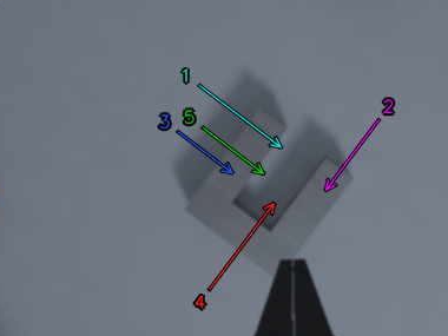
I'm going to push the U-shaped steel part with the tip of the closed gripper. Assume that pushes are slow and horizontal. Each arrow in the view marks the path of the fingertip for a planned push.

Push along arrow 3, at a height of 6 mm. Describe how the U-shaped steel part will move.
It slides along with almost no turn.
